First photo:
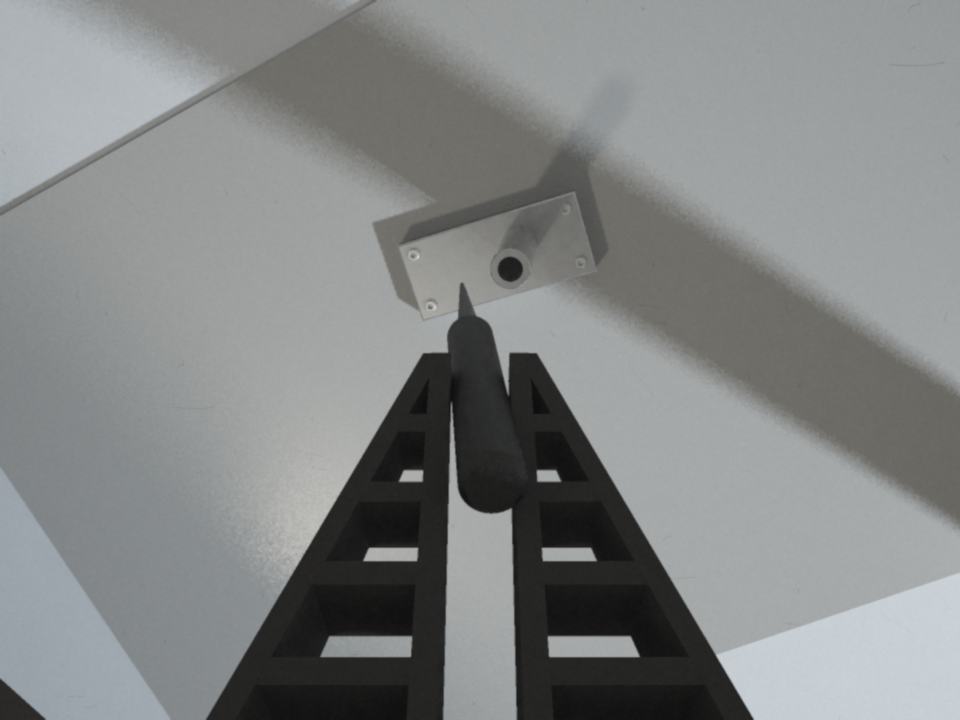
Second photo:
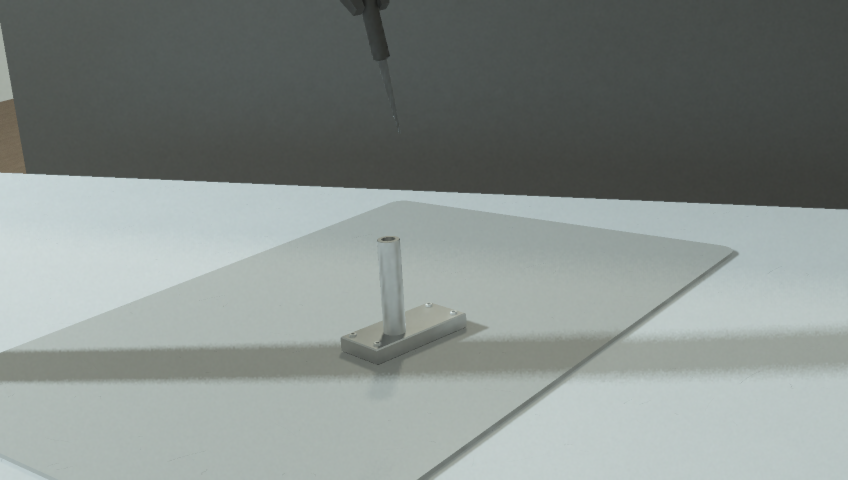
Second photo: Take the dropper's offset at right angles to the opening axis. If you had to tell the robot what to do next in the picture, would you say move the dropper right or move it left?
I'd say move it left.

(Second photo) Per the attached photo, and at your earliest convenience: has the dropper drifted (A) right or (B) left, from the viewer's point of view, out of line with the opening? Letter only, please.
A

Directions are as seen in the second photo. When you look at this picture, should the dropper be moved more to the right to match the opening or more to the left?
left

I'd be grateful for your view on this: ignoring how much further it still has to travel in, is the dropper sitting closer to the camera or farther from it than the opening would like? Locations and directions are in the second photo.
closer

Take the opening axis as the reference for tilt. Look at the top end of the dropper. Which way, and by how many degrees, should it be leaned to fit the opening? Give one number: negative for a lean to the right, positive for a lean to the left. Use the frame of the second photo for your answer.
-10°

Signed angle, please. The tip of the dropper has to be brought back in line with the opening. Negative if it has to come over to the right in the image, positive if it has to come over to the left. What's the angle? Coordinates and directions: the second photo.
10°

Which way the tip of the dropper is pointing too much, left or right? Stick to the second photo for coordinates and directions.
It points too much to the right.
